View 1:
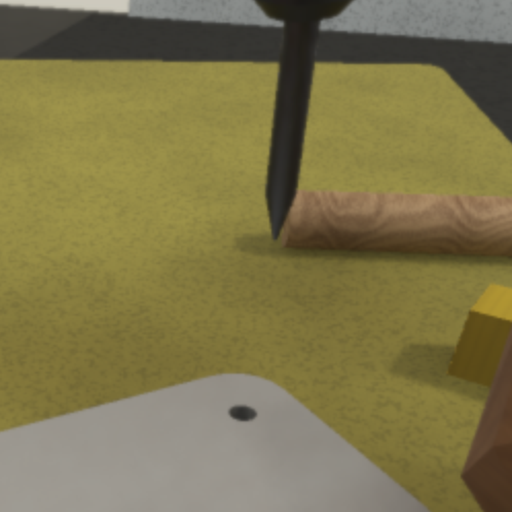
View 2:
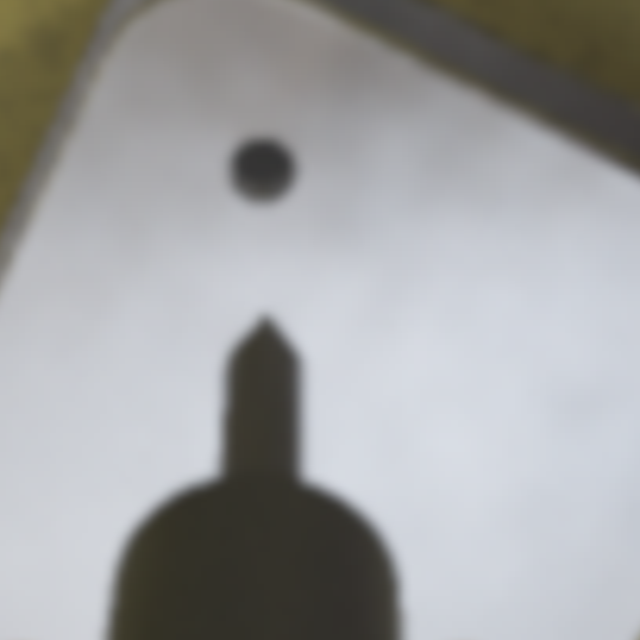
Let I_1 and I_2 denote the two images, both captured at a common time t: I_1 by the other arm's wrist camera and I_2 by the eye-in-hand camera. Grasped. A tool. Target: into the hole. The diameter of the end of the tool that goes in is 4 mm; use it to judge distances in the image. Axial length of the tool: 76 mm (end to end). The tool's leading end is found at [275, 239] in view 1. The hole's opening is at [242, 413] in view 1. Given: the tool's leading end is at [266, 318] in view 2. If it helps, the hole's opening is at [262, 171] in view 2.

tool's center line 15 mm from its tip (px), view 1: [290, 116]
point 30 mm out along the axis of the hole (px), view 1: [277, 218]
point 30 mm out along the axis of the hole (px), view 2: [267, 349]
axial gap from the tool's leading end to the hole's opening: 27 mm
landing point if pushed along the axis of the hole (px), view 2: [262, 162]
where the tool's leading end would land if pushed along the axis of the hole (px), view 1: [244, 411]
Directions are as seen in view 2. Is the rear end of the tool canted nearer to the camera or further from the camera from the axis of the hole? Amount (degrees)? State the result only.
4° further
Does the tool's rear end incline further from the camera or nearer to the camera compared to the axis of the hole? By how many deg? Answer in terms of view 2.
4° further
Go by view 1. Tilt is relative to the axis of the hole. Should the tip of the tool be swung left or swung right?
It should be swung left.
